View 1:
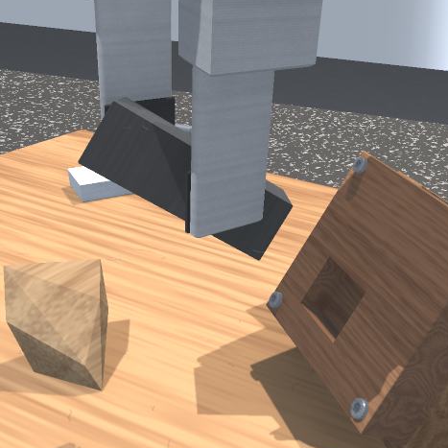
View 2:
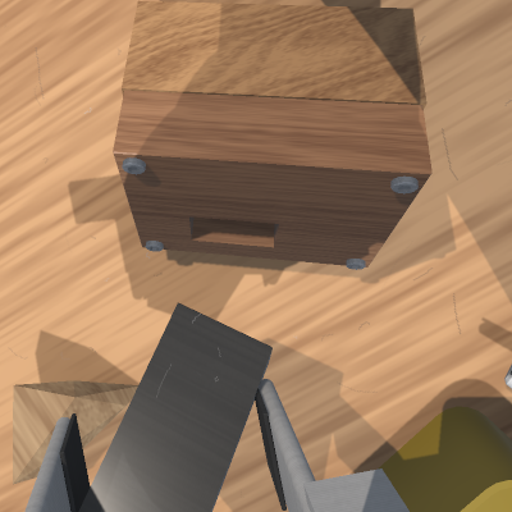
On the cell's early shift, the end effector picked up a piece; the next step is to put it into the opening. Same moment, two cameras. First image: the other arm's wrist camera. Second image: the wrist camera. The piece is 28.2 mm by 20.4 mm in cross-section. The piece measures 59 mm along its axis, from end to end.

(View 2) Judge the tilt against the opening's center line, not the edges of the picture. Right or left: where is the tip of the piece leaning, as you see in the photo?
right
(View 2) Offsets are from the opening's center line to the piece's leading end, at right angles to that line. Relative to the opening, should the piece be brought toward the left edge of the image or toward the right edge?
It should be brought toward the right edge.
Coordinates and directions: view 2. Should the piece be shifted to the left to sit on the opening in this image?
No
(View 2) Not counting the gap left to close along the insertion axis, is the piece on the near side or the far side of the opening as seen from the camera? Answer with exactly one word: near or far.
near
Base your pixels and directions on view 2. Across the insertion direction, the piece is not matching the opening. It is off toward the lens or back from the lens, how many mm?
Toward the lens, 15 mm.
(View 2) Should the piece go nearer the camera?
No
